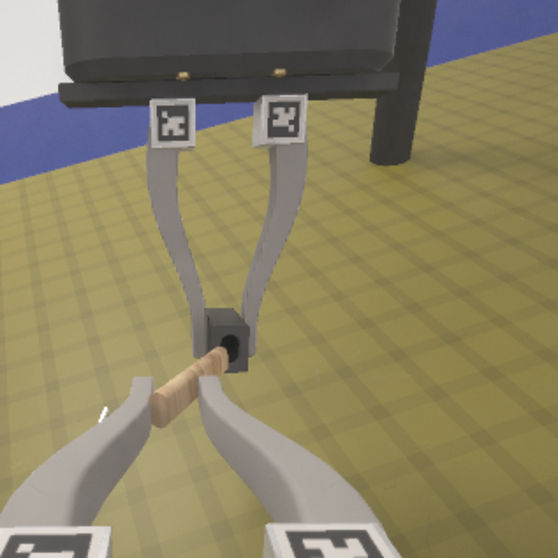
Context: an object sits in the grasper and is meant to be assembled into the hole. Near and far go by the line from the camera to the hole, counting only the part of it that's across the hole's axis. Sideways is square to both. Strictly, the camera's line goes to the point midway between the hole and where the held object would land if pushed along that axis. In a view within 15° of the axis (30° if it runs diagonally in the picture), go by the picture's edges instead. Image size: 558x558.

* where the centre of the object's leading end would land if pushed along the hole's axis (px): [217, 353]

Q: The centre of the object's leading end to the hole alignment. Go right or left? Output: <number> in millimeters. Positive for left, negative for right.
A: -5.4
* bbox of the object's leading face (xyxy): [212, 346, 228, 372]

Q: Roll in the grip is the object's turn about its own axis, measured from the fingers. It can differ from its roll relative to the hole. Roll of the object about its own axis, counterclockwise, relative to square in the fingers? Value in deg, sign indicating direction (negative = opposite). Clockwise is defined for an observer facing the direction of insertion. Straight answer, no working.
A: 5
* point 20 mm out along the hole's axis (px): [236, 362]

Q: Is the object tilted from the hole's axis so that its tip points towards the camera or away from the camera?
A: away

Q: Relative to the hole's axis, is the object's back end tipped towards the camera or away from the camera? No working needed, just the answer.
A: towards

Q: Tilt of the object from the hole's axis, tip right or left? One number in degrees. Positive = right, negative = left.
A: 19

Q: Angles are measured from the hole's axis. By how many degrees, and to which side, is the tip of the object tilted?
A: 19° to the right
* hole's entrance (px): [230, 349]
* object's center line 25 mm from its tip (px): [201, 375]
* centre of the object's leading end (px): [220, 359]
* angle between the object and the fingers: 22°

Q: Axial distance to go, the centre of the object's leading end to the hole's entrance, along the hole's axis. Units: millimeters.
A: Unclear at this size: roughly 0 to 19 mm. A closer look would settle it.
